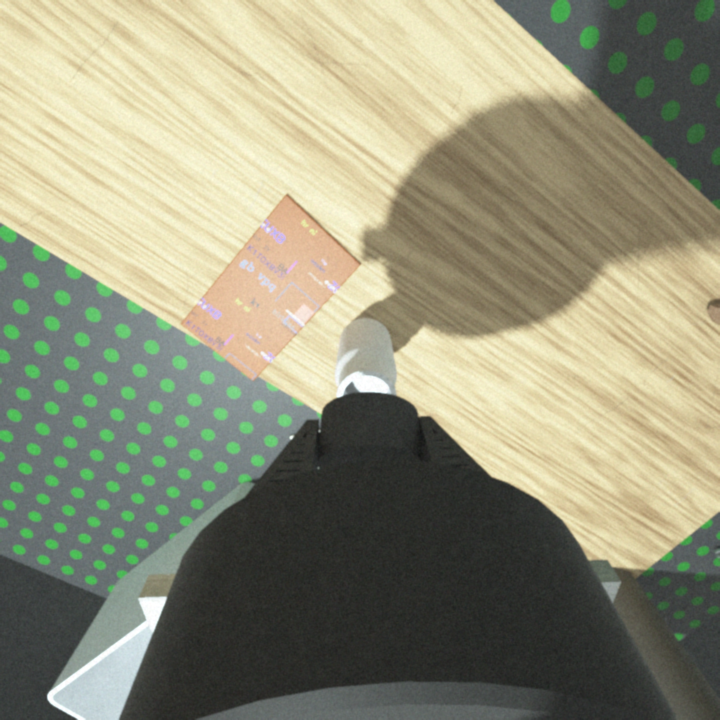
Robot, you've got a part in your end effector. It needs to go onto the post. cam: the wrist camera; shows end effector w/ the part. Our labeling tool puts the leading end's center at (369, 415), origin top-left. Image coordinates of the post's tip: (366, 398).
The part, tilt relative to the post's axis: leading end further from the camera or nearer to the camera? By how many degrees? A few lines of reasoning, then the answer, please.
Leading end at (369, 415)
10 mm back along its center line: (369, 443)
If it were straight, that would be at (370, 431)
The difference has a component of 15.2 px further from the camera
At about 2.73 px/mm, that's 15.2 / 2.73 = 5.6 mm
Its tail end leans asin(5.6 / 10) = 34° that way, so its leading end points nearer to the camera
So: 34° nearer

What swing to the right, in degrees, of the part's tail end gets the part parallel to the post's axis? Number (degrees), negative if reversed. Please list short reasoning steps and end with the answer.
Leading end at (369, 415)
10 mm back along its center line: (369, 443)
If it were straight, that would be at (370, 431)
The difference has a component of 1.2 px to the left
At about 3.17 px/mm, that's 1.2 / 3.17 = 0.4 mm
Its tail end leans asin(0.4 / 10) = 2° that way, so its leading end points to the right
So: +2

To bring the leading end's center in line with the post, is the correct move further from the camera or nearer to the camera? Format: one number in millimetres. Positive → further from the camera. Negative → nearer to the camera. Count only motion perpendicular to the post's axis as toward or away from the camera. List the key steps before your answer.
Leading end at (369, 415), post at (366, 398)
Gap along the axis ≈ 45.6 mm
Pushed straight on, it lands at (367, 363)
Its miss has a component of 35.0 px nearer to the camera
Scale that way ≈ 2.08 px/mm
Offset = 35.0 / 2.08 = 16.8 mm
So: +16.8

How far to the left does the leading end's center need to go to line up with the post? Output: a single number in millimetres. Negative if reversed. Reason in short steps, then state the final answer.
Leading end at (369, 415), post at (366, 398)
Gap along the axis ≈ 45.6 mm
Pushed straight on, it lands at (367, 363)
Its miss has a component of 1.9 px to the right
Scale that way ≈ 2.28 px/mm
Offset = 1.9 / 2.28 = 0.8 mm
So: +0.8
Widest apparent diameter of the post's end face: 58 px
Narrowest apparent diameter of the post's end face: 51 px
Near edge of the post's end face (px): (365, 372)
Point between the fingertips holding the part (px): (368, 429)
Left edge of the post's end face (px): (338, 399)
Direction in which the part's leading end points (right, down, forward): [0.02, -0.83, 0.56]
